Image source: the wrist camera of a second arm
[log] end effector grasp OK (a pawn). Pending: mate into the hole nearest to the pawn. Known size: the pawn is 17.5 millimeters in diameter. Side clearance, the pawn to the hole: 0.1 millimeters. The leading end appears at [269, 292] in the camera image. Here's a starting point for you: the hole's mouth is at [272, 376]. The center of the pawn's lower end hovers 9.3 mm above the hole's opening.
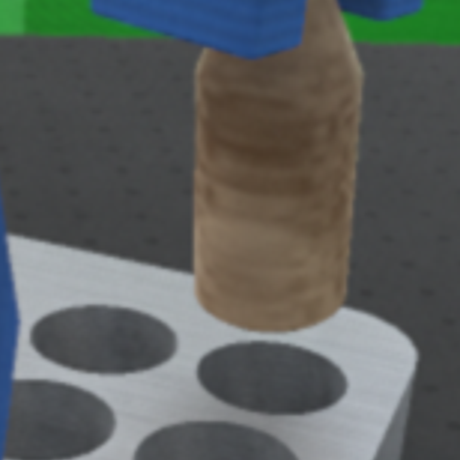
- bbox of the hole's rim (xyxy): [196, 341, 347, 415]
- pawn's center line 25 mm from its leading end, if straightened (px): [293, 84]
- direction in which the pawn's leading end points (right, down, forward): [-0.03, 0.80, 0.60]

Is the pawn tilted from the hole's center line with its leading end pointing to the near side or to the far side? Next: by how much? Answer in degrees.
far side, 7 degrees

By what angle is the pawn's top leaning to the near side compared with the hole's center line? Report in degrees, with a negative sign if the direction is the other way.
7
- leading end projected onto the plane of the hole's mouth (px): [261, 363]
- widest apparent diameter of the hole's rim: 152 px
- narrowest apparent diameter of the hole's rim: 72 px

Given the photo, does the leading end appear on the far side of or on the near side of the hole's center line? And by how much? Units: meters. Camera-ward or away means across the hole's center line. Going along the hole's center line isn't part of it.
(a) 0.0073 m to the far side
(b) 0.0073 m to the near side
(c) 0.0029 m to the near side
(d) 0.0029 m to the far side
d

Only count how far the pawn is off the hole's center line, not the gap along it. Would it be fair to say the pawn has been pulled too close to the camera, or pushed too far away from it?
pushed
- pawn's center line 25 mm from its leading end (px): [278, 94]
